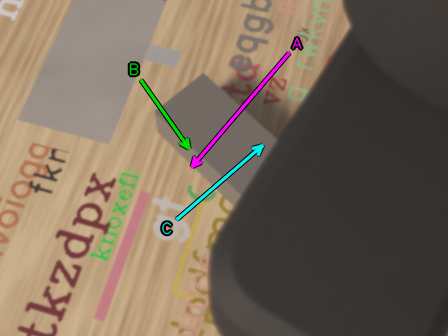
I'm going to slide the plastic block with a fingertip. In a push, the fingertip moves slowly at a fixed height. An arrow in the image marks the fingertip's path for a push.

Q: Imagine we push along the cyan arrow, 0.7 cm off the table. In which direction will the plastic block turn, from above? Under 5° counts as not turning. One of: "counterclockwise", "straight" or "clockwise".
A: counterclockwise
